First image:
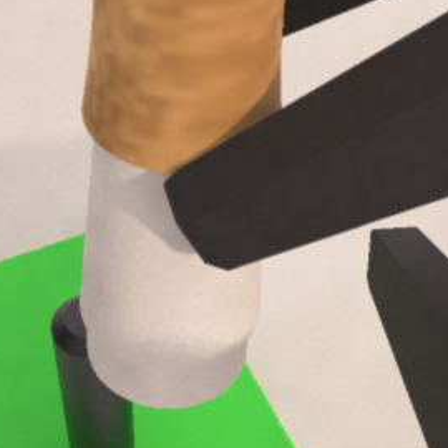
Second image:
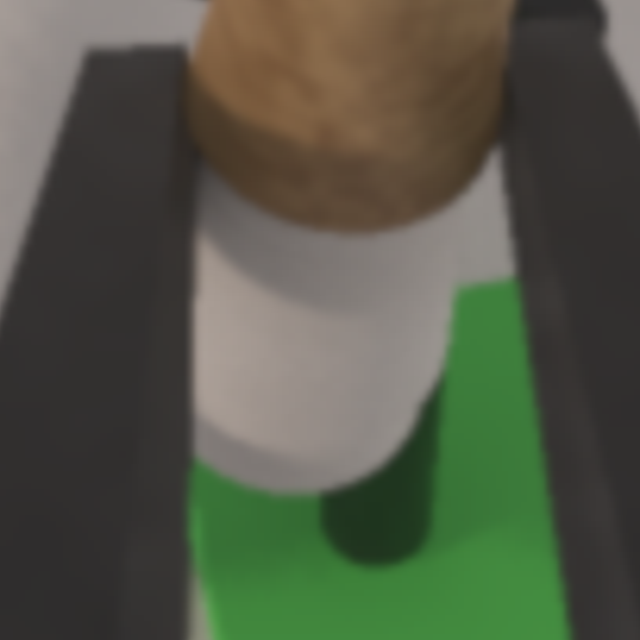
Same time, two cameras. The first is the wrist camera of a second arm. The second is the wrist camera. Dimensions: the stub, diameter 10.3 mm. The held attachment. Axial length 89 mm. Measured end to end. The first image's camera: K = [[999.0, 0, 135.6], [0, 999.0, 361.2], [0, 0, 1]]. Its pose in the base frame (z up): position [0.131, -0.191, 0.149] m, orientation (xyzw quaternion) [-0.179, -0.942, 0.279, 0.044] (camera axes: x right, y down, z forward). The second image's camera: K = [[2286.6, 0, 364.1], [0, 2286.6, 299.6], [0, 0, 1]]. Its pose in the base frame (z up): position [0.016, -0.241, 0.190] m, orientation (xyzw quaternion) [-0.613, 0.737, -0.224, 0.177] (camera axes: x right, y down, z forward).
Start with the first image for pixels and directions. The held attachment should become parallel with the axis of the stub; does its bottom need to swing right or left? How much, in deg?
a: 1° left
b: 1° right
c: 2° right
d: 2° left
c
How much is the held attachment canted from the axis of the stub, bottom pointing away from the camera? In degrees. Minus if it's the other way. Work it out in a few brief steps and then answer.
If it were straight, the held attachment would be seen about 34° from end-on
It's seen about 40° from end-on
Its tail end leans 40 - 34 = 6° away from the camera, so its bottom points toward the camera
Answer: -6
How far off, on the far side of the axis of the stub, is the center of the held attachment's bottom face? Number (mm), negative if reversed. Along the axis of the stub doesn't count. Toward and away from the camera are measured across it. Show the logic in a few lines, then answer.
The first image: bottom at [166, 346], stub at [89, 317]
The second image: bottom at [289, 373], stub at [385, 286]
Let g be the gap along the axis, d the offset away from the first image's camera, and s the offset to the right in the first image
s ≈ 9.7 mm
In the first image it looks -4.6 mm out along the axis: 0.58 g + 0.81 d - 0.05 s = -4.6
In the second image it looks -6.9 mm across the axis (right is positive): 0.99 d - 0.1 s = -6.9
Solving: g = 1.3 mm, d = -6.0 mm
Answer: -6.0
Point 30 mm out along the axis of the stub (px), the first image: [72, 149]
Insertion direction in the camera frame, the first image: [0.02, 0.54, 0.84]
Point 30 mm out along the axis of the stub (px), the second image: [396, 35]
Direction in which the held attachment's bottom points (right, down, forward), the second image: [-0.12, 0.50, 0.86]
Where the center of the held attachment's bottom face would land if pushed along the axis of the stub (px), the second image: [289, 382]
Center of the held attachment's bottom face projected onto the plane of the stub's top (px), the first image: [166, 352]
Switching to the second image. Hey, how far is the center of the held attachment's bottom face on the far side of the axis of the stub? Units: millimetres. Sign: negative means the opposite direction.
-8.7
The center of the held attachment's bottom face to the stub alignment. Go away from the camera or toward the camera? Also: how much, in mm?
Away, 8.7 mm
